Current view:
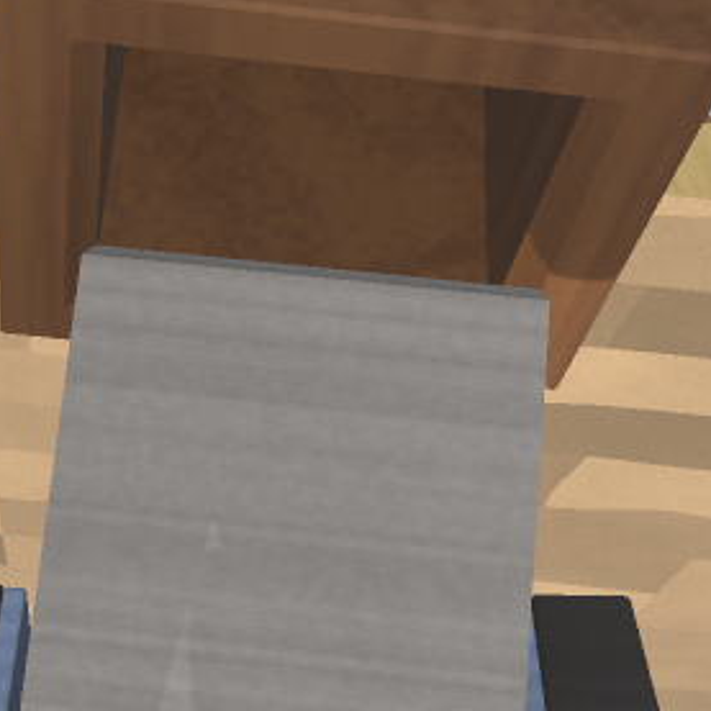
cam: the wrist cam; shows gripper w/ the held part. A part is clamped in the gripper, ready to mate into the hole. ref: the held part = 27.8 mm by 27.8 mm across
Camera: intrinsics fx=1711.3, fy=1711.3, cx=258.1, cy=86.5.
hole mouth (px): (316, 218)
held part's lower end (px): (316, 300)
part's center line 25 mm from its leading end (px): (277, 692)
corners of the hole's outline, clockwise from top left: (102, 62), (591, 117), (488, 342), (91, 301)
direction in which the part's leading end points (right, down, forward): [0.11, -0.96, 0.27]
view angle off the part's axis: 81.5 deg
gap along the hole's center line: 6 mm
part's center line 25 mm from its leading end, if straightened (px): (297, 676)
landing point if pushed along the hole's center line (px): (319, 219)

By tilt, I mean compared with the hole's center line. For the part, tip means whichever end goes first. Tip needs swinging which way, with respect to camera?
Away from the camera.

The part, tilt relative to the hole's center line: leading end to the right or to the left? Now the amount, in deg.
right, 2.8 deg

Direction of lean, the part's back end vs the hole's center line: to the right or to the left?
left

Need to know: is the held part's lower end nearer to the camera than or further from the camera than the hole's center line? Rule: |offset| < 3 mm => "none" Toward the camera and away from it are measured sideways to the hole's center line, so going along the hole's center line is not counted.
none

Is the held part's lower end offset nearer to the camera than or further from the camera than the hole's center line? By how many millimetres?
0 mm

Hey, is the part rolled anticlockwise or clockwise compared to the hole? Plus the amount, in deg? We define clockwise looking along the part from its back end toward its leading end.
anticlockwise, 6.1 deg

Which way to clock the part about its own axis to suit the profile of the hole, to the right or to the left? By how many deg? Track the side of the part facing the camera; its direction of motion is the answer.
right, 6.1 deg
